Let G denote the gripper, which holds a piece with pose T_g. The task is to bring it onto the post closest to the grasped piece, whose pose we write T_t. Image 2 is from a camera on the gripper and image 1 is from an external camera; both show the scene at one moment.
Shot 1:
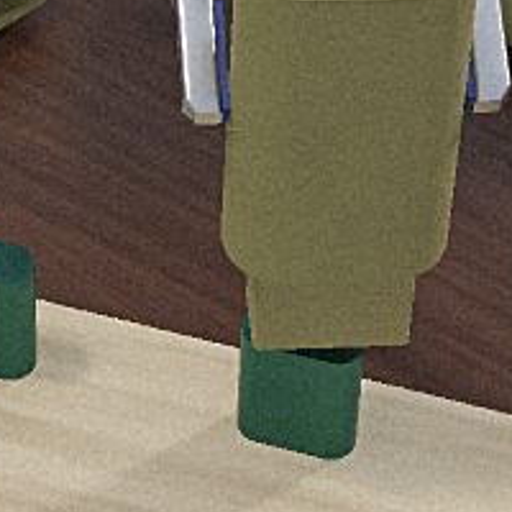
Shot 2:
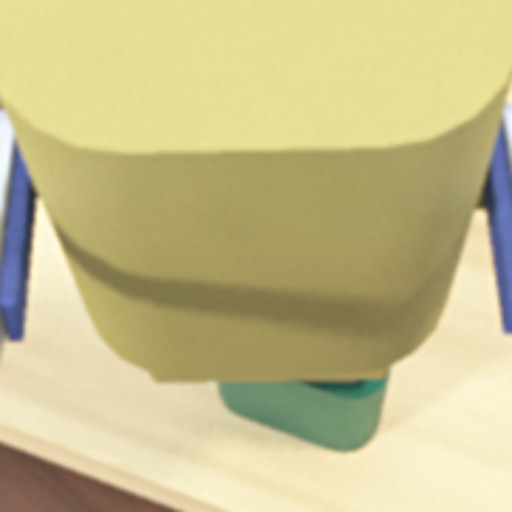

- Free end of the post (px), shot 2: [301, 339]
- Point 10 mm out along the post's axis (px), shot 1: [306, 290]

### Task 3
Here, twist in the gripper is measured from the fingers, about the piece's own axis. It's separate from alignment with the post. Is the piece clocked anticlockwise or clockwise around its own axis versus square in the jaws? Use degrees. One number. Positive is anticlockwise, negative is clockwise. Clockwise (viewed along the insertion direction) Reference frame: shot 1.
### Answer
0.0
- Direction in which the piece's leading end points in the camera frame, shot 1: [-0.02, 0.72, 0.69]
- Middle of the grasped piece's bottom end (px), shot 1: [326, 317]
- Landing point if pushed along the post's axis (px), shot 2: [268, 331]

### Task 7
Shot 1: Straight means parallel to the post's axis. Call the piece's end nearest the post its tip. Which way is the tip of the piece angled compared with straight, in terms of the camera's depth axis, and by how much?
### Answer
Toward the camera, 2.1°

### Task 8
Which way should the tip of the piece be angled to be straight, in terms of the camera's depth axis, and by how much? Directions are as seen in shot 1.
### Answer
Away from the camera, 2.1°

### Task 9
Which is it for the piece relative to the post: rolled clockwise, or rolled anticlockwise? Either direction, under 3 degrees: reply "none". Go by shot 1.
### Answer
Anticlockwise

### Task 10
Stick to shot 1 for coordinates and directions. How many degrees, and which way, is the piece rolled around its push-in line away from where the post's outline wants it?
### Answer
20.9° counterclockwise.
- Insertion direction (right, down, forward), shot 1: [-0.01, 0.70, 0.72]
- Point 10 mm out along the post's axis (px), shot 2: [302, 308]
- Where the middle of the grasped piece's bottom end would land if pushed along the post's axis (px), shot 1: [324, 337]
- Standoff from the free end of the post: 4.6 mm
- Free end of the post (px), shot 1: [302, 334]
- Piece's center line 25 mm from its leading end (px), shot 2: [264, 238]
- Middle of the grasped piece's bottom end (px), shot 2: [268, 318]

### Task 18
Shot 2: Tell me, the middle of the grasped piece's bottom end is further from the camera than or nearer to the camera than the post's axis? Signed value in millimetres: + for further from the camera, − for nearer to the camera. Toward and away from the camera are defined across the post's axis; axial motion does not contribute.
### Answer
0.7

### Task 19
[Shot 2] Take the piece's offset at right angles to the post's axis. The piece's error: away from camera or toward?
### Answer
Away from the camera.
